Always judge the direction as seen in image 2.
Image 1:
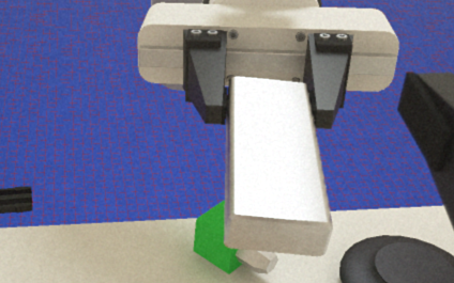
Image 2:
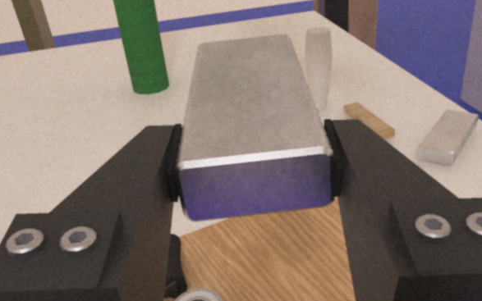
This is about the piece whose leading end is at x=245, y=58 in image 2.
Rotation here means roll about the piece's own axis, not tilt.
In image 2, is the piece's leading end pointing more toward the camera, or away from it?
Away
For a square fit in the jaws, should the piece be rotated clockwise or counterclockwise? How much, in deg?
4° clockwise
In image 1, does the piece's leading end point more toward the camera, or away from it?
Toward
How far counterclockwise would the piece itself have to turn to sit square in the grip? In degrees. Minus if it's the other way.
-4
